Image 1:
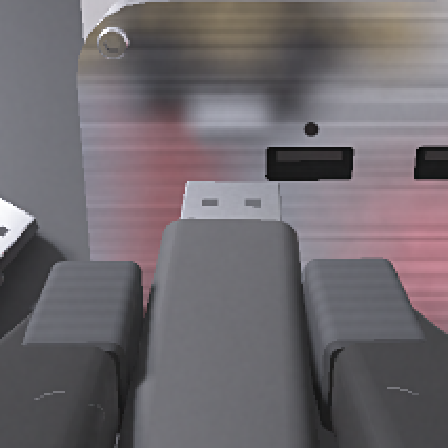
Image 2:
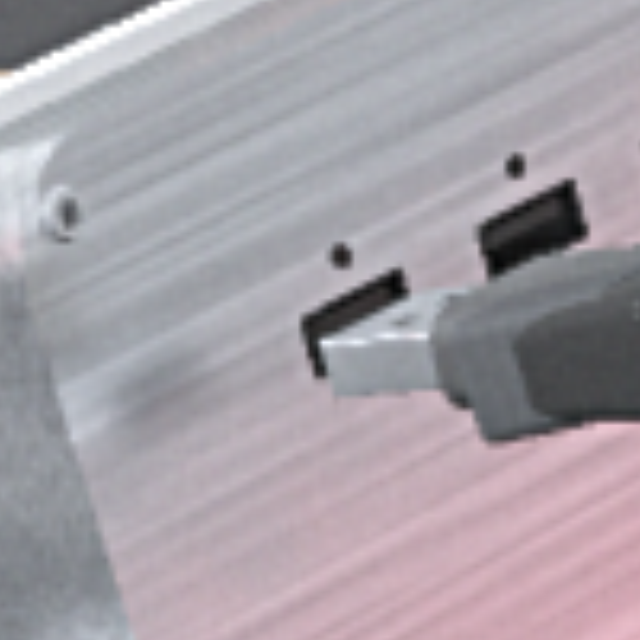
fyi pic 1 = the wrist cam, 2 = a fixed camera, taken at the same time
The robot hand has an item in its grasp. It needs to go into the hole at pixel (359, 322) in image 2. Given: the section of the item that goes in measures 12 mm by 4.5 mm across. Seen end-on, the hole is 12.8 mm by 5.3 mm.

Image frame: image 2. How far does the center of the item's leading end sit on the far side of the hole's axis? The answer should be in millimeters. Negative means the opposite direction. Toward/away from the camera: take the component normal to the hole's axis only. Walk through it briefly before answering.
Image 2: tip at (378, 344), hole at (359, 322)
Image 1: tip at (232, 196), hole at (309, 163)
Let g be the gap along the axis, d the offset away from image 2's camera, and s the offset downward in image 2
s ≈ 1.9 mm
In image 2 it looks 1.1 mm out along the axis: 0.74 g + 0.67 d = 1.1
In image 1 it looks -10.7 mm across the axis (right is positive): 0.88 d - 0.48 s = -10.7
Solving: g = 11.6 mm, d = -11.1 mm
Answer: -11.1
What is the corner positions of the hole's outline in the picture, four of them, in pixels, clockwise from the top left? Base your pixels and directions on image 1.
(266, 147), (354, 146), (352, 180), (265, 180)
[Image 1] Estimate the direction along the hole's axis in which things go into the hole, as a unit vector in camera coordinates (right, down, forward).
[0.00, -0.36, 0.93]
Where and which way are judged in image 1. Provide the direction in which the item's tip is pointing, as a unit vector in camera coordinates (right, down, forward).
[0.04, -0.42, 0.91]
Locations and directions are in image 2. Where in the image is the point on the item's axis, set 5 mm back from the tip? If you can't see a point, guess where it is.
(427, 339)
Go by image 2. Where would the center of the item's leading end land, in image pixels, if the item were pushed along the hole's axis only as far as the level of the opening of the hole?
(264, 367)
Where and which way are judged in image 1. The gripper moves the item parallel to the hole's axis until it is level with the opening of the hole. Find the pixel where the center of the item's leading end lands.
(232, 162)
